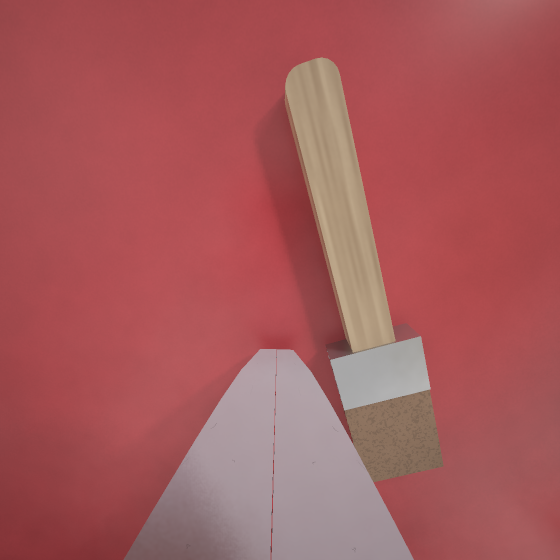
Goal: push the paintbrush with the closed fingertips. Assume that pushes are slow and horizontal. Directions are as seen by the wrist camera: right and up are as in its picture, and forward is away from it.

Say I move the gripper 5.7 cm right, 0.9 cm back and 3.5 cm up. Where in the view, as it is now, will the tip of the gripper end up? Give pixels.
[415, 278]

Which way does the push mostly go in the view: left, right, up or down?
right

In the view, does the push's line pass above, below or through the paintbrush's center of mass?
Above it

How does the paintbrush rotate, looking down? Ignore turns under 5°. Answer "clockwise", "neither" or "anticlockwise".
clockwise
